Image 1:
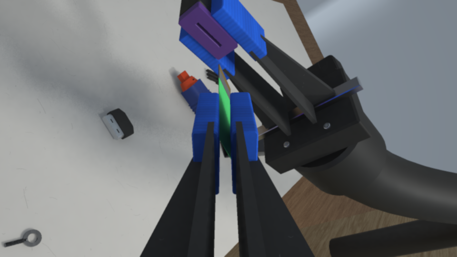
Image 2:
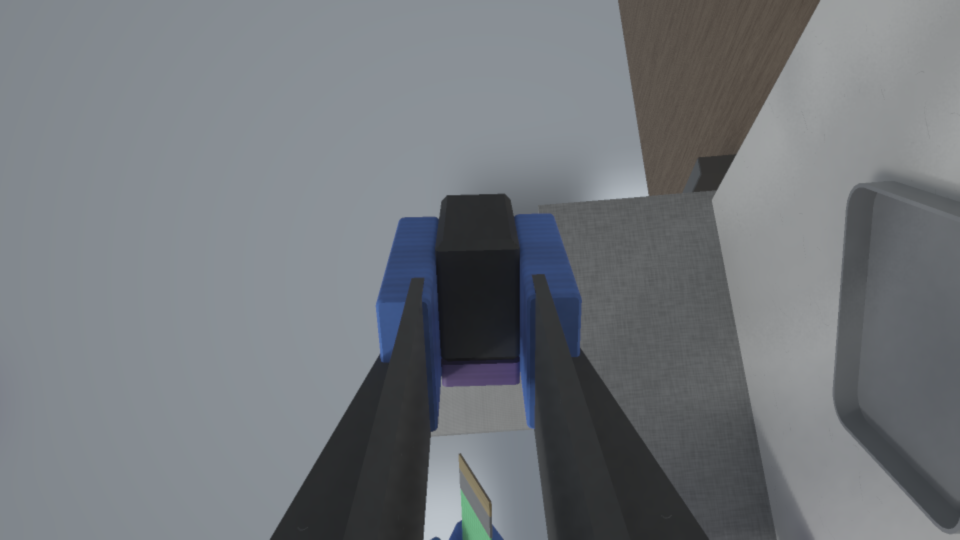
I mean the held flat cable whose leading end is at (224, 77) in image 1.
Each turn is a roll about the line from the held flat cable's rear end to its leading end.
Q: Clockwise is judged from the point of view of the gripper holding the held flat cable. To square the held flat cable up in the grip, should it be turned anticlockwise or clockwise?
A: Clockwise
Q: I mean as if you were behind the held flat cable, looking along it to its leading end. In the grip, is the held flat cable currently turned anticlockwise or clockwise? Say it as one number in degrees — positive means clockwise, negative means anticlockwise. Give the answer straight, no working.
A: -18
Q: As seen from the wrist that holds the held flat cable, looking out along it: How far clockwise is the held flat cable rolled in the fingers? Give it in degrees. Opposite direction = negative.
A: -18
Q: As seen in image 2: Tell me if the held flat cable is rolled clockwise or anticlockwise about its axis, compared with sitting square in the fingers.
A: Clockwise
